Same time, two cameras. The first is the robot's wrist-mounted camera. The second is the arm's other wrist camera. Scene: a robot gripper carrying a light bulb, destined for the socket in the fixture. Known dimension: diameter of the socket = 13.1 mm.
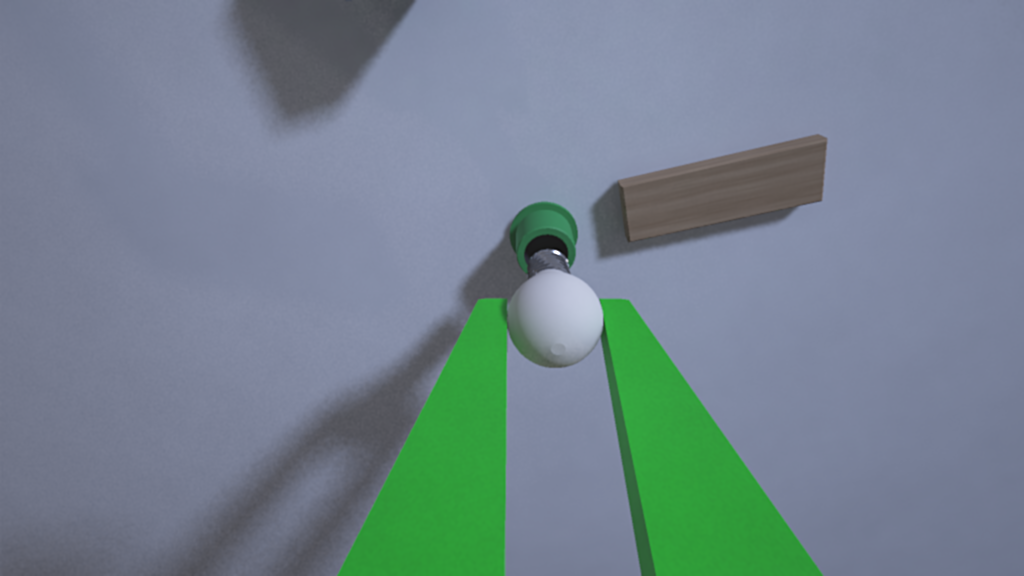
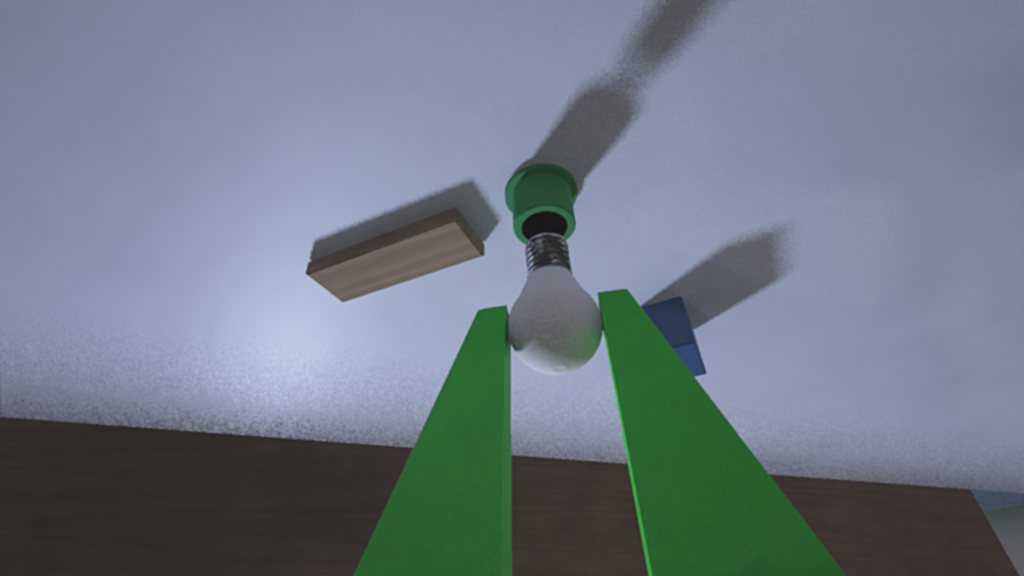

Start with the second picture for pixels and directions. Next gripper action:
It's lined up and straight, so push it straight in.
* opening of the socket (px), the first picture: (546, 254)
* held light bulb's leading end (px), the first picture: (547, 267)
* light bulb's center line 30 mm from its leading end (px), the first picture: (555, 329)
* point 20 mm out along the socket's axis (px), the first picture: (550, 289)
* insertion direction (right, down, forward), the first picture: [0.00, -0.51, 0.86]
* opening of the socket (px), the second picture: (544, 227)
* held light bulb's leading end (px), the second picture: (546, 246)
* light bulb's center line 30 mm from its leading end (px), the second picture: (556, 341)
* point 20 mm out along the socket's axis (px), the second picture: (550, 284)
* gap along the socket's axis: 7 mm
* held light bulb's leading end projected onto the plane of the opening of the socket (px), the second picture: (544, 227)
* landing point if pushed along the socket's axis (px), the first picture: (546, 255)
